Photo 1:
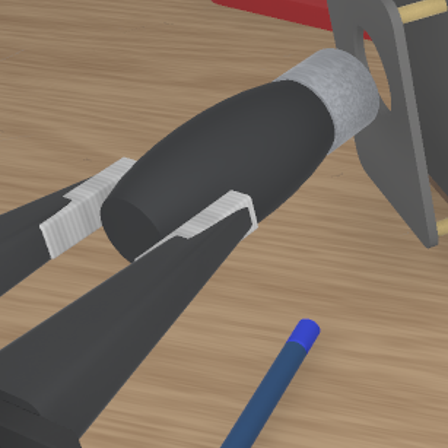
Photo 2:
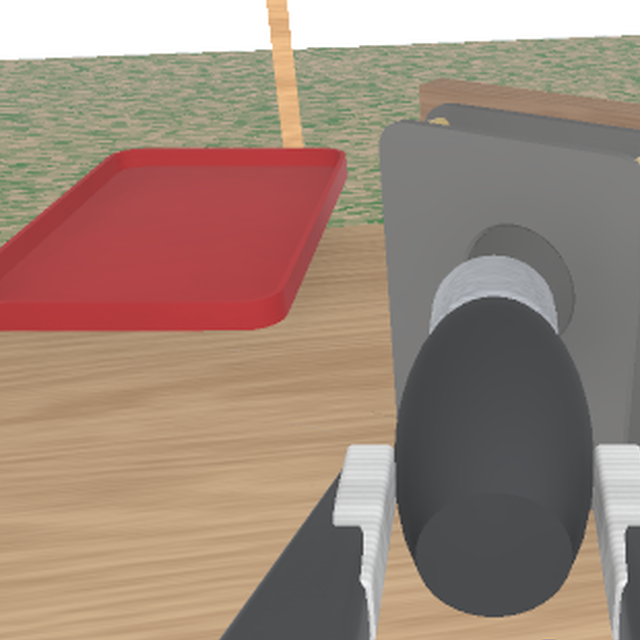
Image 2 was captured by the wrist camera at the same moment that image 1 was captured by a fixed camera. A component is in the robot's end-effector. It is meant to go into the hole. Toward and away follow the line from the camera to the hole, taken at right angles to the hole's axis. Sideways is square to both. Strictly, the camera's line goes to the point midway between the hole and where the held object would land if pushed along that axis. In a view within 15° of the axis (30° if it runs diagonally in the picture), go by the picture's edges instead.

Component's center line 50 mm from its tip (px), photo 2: (493, 422)
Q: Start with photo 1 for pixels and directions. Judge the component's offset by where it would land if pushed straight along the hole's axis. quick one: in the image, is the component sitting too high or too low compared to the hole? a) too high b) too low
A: b
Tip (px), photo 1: (345, 86)
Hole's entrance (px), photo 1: (372, 72)
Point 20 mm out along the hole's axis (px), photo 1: (312, 90)
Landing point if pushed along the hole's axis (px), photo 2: (513, 297)
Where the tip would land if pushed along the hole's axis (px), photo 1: (372, 78)
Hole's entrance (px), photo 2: (516, 288)
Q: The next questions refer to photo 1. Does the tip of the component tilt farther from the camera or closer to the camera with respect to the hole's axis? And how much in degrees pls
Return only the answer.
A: Farther, 28°
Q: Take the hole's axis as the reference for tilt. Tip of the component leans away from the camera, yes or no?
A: Yes
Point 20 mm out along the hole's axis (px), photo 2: (470, 319)
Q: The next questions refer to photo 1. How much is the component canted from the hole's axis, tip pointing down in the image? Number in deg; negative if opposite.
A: -14
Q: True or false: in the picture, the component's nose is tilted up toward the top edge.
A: True
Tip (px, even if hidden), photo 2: (493, 311)
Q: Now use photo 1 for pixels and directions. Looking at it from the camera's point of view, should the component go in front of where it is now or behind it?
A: front
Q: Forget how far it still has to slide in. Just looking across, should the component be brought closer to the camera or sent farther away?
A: closer
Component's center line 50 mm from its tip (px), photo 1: (236, 162)
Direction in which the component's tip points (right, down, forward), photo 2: [0.00, -0.53, 0.85]
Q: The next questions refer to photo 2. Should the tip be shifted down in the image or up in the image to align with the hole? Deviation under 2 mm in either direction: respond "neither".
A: neither
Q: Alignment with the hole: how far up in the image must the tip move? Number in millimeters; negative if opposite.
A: 1.5
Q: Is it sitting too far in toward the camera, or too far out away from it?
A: Too far out away from it
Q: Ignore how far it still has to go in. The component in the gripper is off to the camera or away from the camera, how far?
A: Away from the camera, 2.0 mm.
